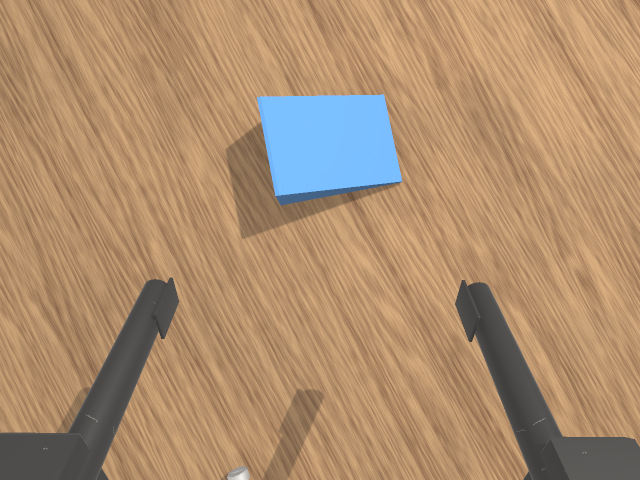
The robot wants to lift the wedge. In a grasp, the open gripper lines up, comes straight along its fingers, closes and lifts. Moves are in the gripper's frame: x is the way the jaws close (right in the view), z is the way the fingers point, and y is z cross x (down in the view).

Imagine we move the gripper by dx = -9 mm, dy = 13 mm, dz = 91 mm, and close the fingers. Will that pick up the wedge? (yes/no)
no

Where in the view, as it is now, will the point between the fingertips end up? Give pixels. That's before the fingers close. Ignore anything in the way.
[303, 197]

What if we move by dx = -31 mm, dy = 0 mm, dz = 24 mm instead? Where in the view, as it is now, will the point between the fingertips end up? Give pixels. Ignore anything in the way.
[243, 250]

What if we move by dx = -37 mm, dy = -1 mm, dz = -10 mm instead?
[211, 308]

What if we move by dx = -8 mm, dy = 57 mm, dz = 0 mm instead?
[299, 383]
